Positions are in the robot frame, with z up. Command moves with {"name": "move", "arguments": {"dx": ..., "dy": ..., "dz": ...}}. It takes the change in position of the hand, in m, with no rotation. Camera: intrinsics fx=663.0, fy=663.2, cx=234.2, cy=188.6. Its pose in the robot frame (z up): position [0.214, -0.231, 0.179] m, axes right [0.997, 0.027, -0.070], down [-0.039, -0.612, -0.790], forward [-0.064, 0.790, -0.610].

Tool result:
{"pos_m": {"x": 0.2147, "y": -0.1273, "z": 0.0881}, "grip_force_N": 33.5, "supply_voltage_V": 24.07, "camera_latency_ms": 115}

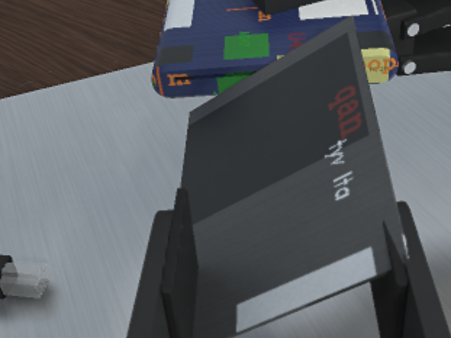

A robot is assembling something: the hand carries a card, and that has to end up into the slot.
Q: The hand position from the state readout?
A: {"x": 0.2147, "y": -0.1273, "z": 0.0881}
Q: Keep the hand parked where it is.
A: {"name": "move", "arguments": {"dx": 0.0000, "dy": 0.0000, "dz": 0.0000}}
